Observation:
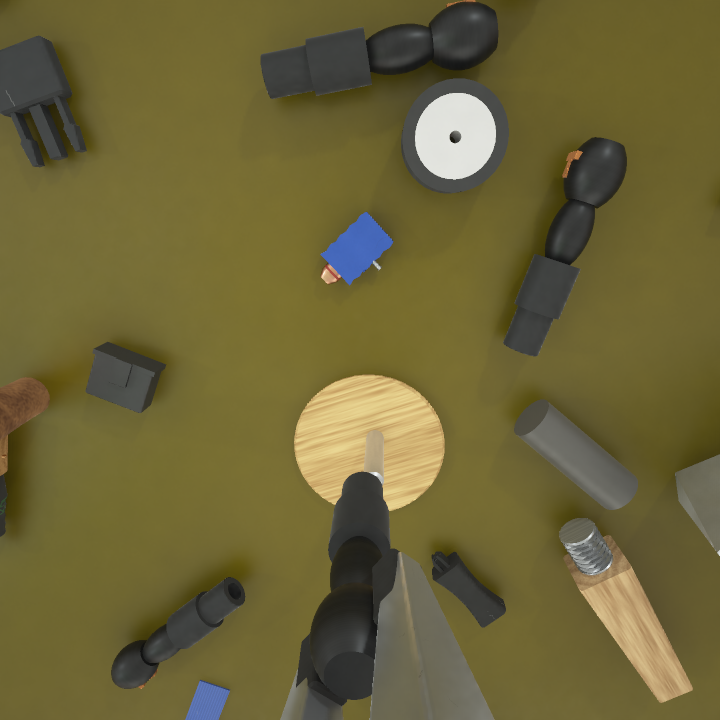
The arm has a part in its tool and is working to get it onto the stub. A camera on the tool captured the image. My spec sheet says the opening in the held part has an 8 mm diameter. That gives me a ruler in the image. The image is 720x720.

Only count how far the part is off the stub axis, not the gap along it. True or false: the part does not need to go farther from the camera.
False

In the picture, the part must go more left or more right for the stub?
More right

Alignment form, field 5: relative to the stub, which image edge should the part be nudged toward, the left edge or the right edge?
Right edge

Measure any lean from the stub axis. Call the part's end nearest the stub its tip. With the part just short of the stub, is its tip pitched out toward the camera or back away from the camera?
Back away from the camera

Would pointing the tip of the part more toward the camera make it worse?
No
